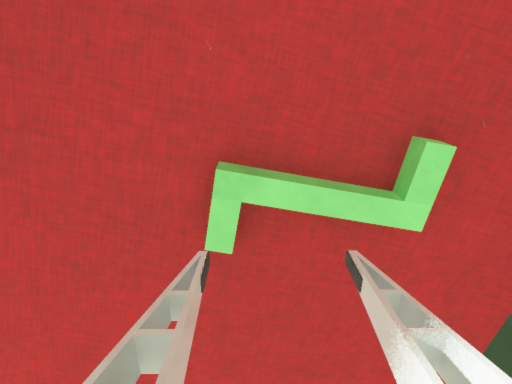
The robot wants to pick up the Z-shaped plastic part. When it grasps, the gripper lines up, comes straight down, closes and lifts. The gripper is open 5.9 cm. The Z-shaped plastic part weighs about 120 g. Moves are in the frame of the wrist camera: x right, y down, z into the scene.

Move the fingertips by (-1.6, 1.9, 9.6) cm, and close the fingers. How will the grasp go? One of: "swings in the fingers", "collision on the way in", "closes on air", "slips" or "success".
closes on air

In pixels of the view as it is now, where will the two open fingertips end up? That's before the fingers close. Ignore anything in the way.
(208, 255) and (287, 255)

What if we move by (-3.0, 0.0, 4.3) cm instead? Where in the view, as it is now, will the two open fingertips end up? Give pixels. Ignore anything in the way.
(168, 241) and (270, 241)

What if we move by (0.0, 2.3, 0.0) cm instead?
(209, 310) and (345, 310)
